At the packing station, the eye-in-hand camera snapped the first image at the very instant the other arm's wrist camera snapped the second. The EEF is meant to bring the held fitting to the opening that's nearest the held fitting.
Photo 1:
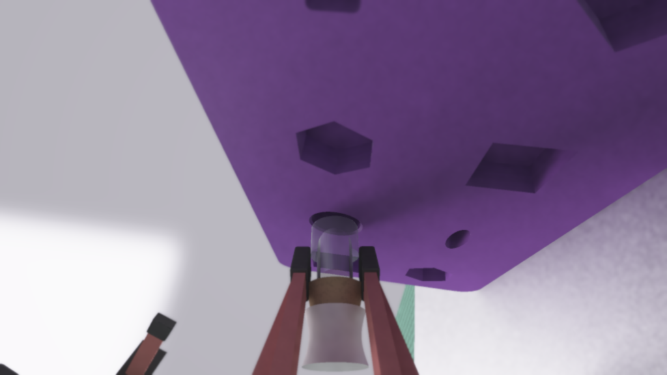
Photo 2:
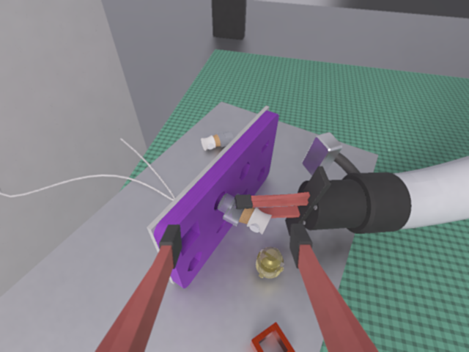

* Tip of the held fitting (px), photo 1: (334, 227)
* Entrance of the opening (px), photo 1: (335, 224)
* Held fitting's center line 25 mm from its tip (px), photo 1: (334, 283)
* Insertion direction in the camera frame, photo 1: [0.14, -0.85, 0.51]
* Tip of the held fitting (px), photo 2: (222, 201)
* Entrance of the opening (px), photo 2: (220, 201)
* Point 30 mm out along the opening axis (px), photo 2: (244, 213)
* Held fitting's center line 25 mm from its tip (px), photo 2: (242, 211)
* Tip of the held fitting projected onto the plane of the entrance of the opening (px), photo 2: (220, 200)
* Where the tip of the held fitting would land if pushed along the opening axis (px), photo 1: (335, 223)
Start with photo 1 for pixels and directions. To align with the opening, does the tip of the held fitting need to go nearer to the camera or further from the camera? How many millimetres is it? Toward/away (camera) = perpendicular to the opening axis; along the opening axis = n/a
0.7 mm further
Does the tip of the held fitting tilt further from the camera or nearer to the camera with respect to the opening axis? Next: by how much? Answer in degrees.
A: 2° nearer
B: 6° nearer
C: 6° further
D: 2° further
C
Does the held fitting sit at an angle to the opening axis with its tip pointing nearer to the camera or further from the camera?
Further
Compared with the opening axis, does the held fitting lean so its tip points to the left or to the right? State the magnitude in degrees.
8° left
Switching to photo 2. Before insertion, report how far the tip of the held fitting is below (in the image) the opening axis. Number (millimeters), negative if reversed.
-0.7
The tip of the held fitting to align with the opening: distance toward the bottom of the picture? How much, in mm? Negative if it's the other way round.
0.7
